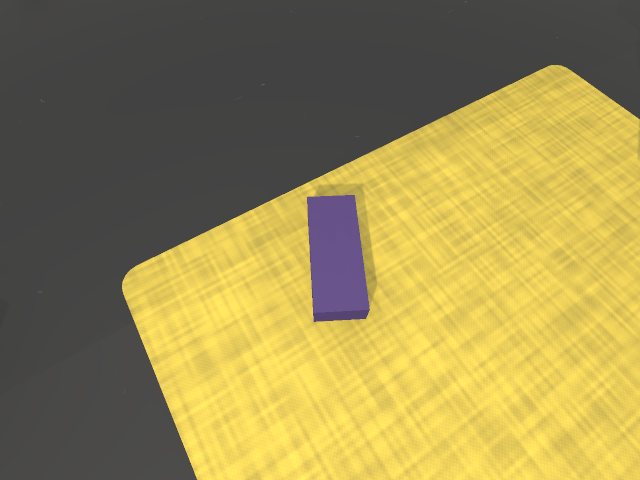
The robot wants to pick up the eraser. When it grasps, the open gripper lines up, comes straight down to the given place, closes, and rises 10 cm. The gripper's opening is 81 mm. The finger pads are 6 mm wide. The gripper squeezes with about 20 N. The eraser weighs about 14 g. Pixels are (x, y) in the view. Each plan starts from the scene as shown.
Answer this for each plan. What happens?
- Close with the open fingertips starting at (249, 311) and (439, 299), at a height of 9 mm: It's held firmly, and lifts cleanly.
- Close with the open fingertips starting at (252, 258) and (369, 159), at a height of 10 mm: It slips out as the fingers close.
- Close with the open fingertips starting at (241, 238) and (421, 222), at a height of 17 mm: The fingers miss it, and close on air.
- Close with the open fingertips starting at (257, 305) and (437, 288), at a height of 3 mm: It's held firmly, and lifts cleanly.
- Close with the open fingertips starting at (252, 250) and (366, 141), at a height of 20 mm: The fingers miss it, and close on air.
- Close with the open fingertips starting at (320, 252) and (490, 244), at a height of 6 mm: A finger hits the eraser on the way in.
